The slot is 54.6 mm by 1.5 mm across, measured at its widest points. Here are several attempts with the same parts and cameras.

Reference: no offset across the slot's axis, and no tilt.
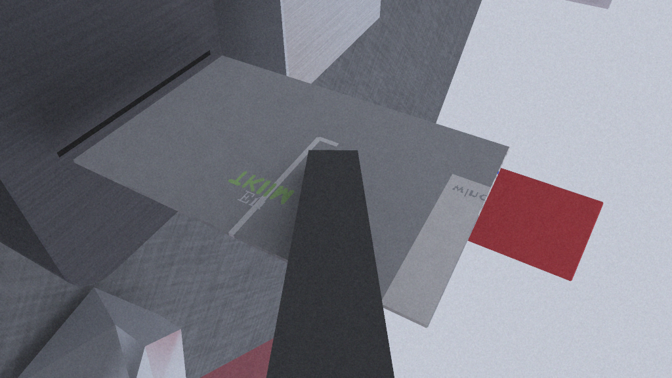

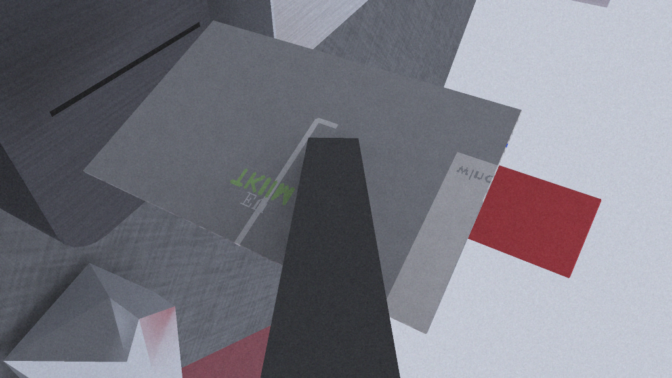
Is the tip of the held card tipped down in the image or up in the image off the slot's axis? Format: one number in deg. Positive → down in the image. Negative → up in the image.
0.0
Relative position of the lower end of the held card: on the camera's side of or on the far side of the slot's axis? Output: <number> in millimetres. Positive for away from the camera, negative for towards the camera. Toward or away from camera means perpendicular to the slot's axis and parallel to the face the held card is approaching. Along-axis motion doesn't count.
-5
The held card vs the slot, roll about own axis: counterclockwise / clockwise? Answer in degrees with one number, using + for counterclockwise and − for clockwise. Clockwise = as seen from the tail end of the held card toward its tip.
+16.7
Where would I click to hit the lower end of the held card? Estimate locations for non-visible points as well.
[153, 90]
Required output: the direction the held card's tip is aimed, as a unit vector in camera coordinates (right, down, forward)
[-0.88, -0.35, 0.33]

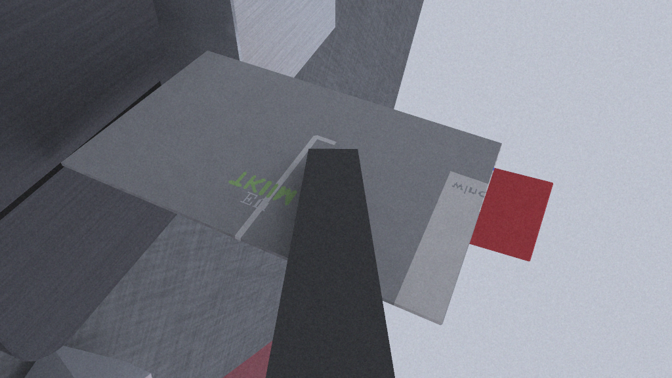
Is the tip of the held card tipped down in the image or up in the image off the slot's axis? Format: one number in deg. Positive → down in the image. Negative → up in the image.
-4.1
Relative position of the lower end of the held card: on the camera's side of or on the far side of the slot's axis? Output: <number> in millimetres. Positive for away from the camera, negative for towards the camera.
+10
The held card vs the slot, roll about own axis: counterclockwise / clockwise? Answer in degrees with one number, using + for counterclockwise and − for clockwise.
0.0
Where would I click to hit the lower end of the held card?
[144, 99]
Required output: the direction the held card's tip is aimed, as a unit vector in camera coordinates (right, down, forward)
[-0.91, -0.34, 0.25]

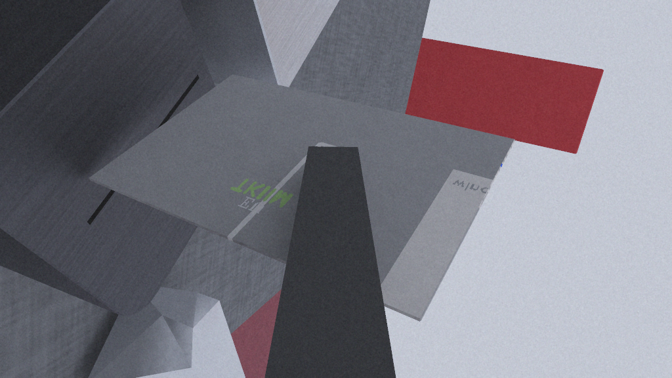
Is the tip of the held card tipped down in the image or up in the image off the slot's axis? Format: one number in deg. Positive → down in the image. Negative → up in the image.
-2.0
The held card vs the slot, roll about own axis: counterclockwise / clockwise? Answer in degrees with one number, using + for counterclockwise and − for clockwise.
-13.1
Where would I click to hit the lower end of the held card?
[169, 120]
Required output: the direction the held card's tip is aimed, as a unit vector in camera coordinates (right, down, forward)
[-0.85, -0.28, 0.44]

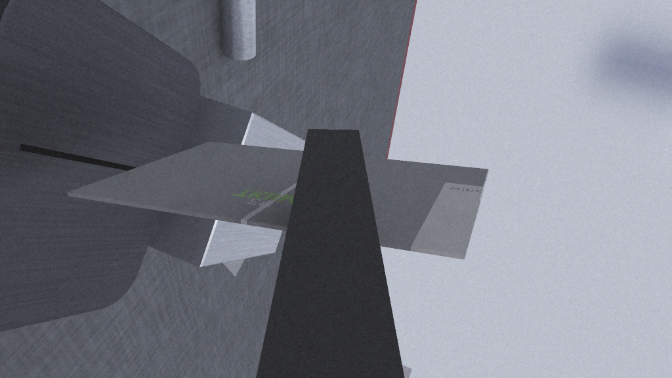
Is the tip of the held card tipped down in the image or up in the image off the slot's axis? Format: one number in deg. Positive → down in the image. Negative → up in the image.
+10.8
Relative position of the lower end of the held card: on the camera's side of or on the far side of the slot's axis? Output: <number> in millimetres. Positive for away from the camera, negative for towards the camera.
+3
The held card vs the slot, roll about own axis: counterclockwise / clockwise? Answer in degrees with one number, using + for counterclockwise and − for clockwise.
+23.4
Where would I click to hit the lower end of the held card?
[151, 163]
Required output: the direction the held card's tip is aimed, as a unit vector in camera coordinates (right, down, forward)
[-0.94, -0.12, 0.33]

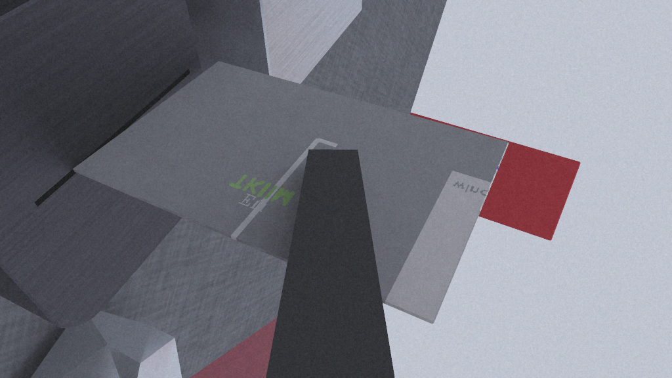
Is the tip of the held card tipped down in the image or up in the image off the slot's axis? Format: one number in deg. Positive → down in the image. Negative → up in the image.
+0.1
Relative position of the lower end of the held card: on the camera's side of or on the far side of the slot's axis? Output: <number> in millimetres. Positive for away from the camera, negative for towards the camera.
+7
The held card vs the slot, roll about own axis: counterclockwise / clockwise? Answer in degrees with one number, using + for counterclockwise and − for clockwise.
-3.4
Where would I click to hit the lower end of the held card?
[155, 108]
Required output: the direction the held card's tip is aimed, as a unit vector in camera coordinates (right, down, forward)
[-0.89, -0.31, 0.34]

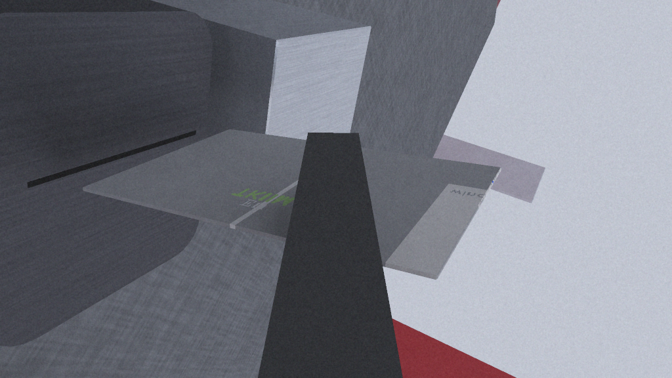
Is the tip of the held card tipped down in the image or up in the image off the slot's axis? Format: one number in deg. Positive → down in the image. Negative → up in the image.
+9.3
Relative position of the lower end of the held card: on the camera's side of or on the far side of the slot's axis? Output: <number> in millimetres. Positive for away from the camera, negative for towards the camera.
+8
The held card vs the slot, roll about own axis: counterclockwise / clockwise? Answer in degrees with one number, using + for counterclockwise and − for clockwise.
+2.9
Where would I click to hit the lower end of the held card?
[167, 155]
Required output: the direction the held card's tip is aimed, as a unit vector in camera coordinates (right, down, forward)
[-0.89, -0.16, 0.44]

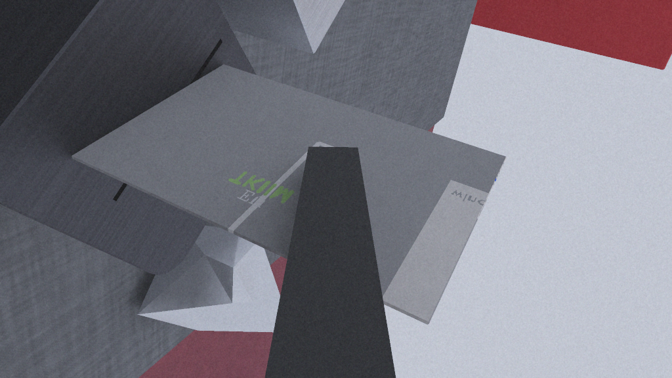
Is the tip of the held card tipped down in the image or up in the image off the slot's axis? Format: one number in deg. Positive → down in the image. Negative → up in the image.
0.0
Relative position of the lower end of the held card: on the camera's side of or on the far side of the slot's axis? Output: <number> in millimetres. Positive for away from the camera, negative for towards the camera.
-6
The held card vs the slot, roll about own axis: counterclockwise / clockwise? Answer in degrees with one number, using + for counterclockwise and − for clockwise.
-28.6
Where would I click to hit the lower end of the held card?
[158, 104]
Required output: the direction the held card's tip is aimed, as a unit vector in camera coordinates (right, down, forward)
[-0.88, -0.35, 0.33]
